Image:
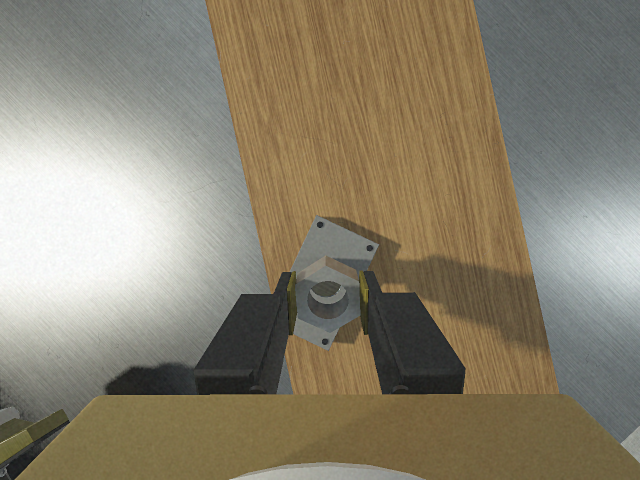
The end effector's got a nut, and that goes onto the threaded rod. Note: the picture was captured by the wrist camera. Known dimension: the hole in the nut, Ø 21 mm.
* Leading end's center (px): [327, 286]
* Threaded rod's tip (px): [325, 280]
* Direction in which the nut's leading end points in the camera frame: [0.02, -0.25, 0.97]
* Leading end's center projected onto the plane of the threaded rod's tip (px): [327, 285]
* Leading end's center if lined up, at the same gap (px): [325, 282]
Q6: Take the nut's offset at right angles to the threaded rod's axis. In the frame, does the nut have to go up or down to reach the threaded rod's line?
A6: It has to go up in the frame.
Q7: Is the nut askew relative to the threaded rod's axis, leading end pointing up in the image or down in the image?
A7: Up
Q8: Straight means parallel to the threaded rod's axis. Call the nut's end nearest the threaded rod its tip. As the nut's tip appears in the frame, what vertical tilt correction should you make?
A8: Tip tilted down
